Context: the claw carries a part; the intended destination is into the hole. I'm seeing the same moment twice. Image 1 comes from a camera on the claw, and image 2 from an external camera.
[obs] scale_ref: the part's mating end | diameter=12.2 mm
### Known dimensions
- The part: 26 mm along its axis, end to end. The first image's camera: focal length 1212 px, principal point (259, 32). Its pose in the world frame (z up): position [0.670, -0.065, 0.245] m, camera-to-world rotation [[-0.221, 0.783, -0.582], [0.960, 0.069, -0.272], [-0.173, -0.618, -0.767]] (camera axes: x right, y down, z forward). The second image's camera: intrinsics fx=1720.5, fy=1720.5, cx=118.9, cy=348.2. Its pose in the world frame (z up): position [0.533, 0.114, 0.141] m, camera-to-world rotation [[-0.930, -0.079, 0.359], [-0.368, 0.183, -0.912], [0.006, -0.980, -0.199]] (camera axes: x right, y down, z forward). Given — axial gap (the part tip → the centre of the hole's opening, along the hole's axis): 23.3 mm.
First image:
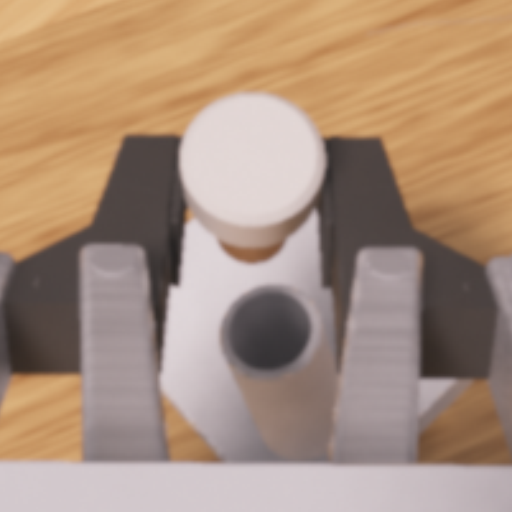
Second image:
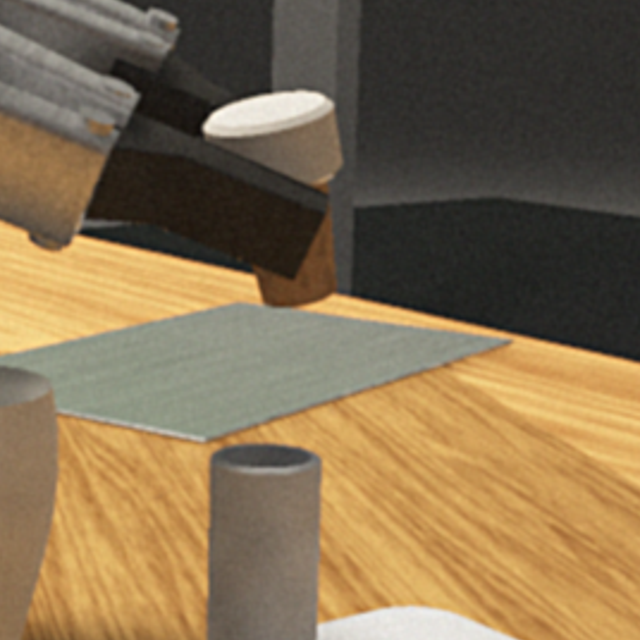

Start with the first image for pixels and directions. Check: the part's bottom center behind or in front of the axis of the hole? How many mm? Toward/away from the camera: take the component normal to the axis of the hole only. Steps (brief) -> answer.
The first image: bottom at (251, 228), hole at (269, 330)
The second image: bottom at (299, 294), hole at (265, 456)
Let g be the gap along the axis, d the offset away from the first image's camera, and s the offset to the right in the first image
s ≈ 2.7 mm
In the first image it looks 13.5 mm out along the axis: 0.45 g + 0.89 d - 0.01 s = 13.5
In the second image it looks 22.1 mm out along the axis: 0.97 g + 0.07 d - 0.25 s = 22.1
Solving: g = 23.2 mm, d = 3.5 mm
Answer: 3.5 mm behind

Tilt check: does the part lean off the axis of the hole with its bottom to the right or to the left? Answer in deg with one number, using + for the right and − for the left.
-7

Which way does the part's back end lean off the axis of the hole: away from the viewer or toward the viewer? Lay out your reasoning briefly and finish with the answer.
If it were straight, the part would be seen about 31° from end-on
It's seen about 19° from end-on
Its back end leans 31 - 19 = 12° toward the viewer, so its bottom points away from the viewer
Answer: toward

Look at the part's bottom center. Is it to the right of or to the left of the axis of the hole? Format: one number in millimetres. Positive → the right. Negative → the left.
2.7
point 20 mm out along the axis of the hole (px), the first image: (245, 267)
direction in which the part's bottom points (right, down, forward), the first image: [-0.01, 0.48, 0.88]
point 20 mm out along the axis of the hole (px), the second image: (269, 315)
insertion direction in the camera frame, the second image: [-0.01, 0.98, 0.20]
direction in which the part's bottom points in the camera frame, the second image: [0.20, 0.92, 0.34]
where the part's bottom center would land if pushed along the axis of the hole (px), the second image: (294, 460)
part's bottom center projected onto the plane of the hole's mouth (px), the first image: (279, 304)
